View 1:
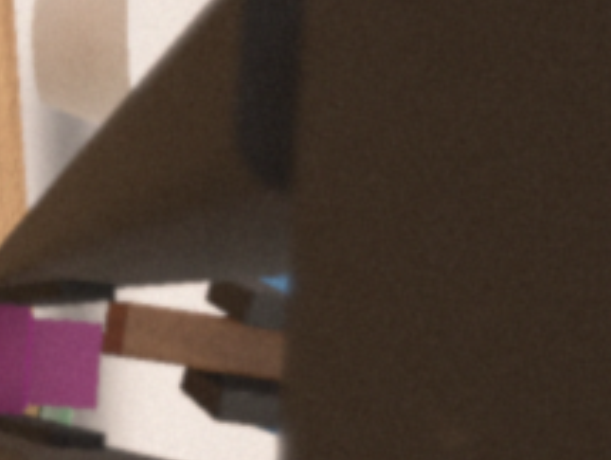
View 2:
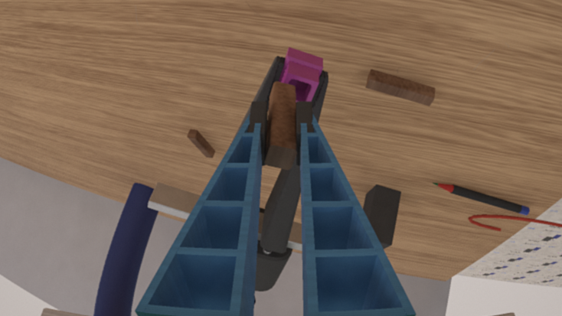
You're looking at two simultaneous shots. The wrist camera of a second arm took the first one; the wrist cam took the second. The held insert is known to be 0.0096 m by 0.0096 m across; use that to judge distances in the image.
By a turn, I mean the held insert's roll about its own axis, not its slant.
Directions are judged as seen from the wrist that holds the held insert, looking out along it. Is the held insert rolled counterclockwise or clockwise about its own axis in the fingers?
clockwise
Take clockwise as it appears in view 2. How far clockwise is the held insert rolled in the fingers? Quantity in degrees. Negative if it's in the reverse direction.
+16
